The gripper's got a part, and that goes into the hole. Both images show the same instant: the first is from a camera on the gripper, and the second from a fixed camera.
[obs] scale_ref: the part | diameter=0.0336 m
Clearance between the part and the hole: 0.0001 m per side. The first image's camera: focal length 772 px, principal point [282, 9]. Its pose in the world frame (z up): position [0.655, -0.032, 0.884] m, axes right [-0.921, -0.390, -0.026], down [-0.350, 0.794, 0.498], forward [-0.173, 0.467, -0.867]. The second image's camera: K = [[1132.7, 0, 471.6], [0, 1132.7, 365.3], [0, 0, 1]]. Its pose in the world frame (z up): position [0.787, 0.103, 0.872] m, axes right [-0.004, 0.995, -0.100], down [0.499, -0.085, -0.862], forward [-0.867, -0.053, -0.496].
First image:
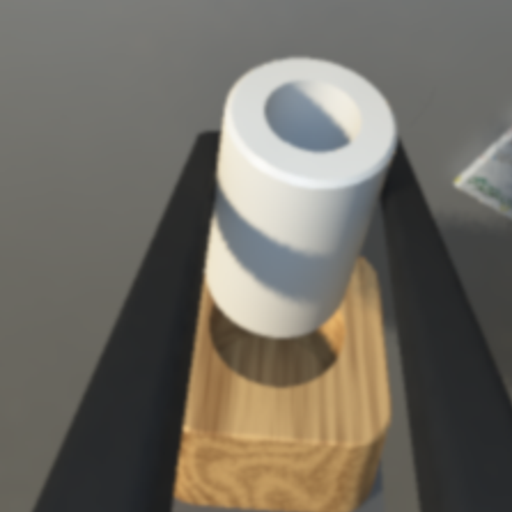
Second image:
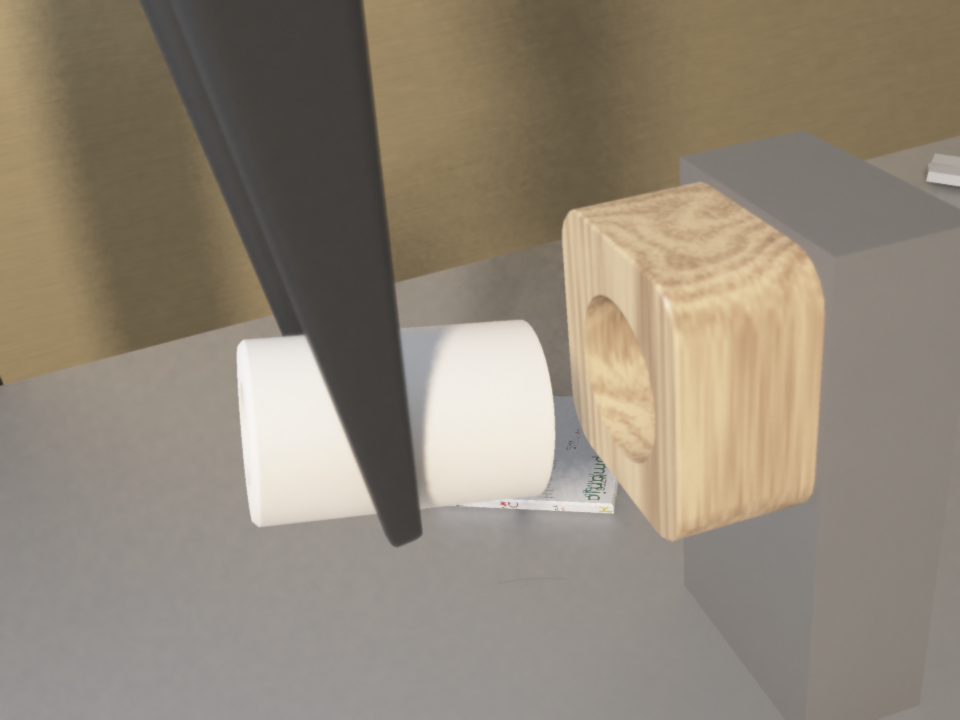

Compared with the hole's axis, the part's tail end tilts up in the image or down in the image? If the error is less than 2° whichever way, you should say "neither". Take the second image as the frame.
Up
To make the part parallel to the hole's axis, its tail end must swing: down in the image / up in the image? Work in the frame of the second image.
Down
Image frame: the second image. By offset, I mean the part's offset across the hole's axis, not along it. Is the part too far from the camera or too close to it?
Too close to the camera, by 1.4 mm.
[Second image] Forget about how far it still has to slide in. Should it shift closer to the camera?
No
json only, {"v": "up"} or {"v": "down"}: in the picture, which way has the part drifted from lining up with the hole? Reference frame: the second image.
{"v": "down"}
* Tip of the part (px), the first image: [277, 268]
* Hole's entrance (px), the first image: [277, 324]
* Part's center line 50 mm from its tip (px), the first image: [310, 124]
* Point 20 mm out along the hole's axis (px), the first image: [284, 268]
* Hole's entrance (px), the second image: [617, 379]
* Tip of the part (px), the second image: [526, 407]
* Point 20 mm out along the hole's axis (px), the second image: [521, 403]
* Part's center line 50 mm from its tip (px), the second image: [260, 432]
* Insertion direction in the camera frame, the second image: [0.95, -0.23, 0.21]
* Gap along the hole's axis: 19.6 mm
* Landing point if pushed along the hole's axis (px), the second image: [621, 383]
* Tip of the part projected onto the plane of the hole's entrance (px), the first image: [270, 324]
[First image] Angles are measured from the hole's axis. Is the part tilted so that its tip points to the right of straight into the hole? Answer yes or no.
no
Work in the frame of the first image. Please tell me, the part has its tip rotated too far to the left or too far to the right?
Too far to the left.
